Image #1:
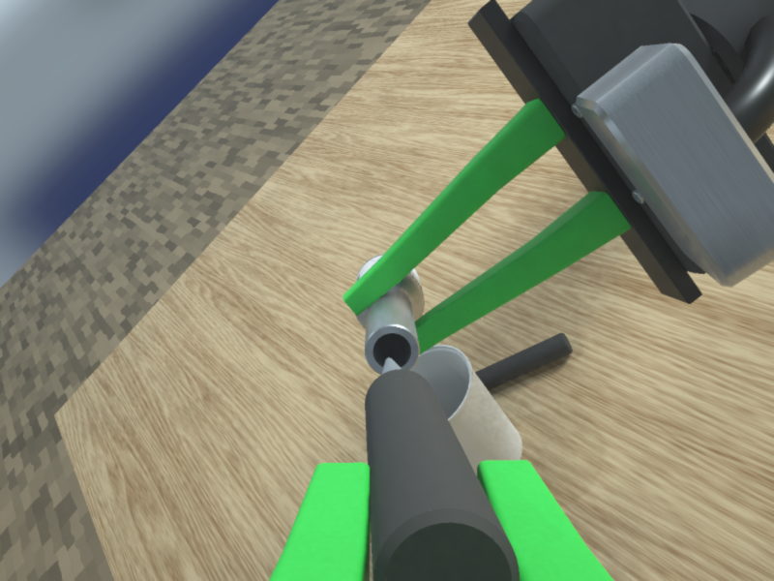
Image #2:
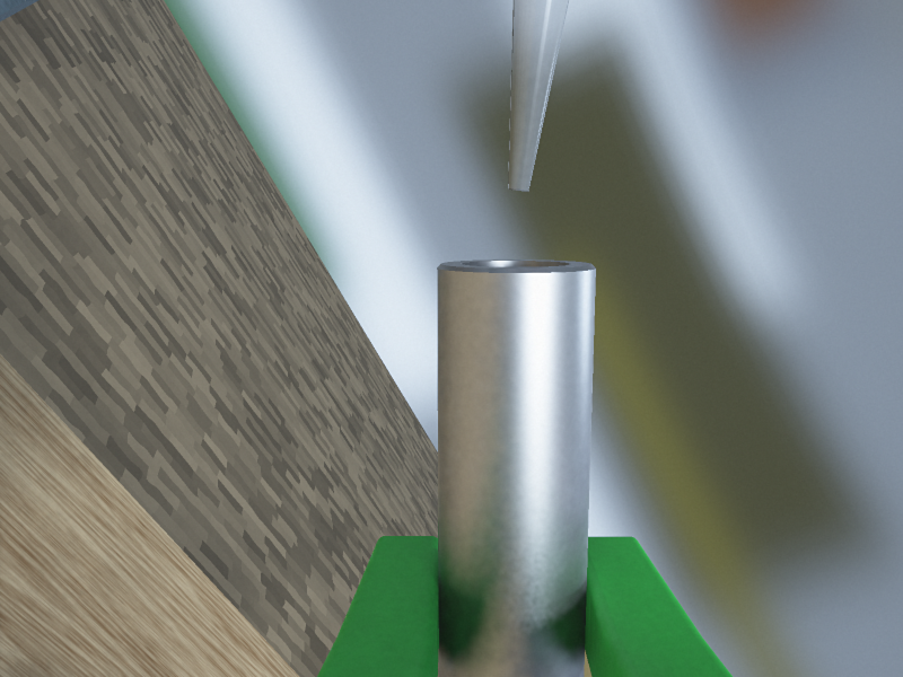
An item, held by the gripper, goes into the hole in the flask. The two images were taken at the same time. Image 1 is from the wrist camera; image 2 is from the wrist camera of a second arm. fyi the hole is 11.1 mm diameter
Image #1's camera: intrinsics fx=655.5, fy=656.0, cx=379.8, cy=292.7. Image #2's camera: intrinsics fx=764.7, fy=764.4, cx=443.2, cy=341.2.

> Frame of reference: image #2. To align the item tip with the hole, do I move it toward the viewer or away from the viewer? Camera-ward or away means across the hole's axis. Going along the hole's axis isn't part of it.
Toward
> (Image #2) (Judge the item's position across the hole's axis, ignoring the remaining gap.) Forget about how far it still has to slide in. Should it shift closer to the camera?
Yes
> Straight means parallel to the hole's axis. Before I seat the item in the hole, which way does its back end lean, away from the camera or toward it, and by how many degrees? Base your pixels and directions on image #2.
Toward the camera, by 6.4 degrees.
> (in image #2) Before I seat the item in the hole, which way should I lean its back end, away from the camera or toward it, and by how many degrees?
Away from the camera, by 6.4 degrees.
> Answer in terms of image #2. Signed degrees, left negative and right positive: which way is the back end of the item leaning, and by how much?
+6.1°
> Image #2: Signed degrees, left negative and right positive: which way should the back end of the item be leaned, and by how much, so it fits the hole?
-6.1°
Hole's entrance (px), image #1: x=392, y=351
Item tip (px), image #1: x=389, y=361
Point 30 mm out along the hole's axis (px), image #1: x=394, y=390
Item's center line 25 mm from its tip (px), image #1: x=394, y=380
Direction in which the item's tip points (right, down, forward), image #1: [-0.04, -0.08, 1.00]
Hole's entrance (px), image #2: x=515, y=263
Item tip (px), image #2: x=518, y=189
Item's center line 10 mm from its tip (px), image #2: x=530, y=86
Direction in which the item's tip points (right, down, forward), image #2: [-0.09, 0.96, 0.28]
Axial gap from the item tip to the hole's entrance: 7.4 mm
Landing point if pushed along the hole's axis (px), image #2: x=517, y=263
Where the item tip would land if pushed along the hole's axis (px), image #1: x=388, y=353
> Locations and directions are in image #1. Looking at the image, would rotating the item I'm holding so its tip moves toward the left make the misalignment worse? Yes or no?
Yes
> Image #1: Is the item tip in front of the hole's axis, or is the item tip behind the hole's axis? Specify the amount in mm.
Behind, 0.4 mm
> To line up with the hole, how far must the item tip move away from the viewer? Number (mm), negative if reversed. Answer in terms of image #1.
-0.4
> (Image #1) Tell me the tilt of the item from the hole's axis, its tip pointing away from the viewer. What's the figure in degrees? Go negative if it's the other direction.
8.6
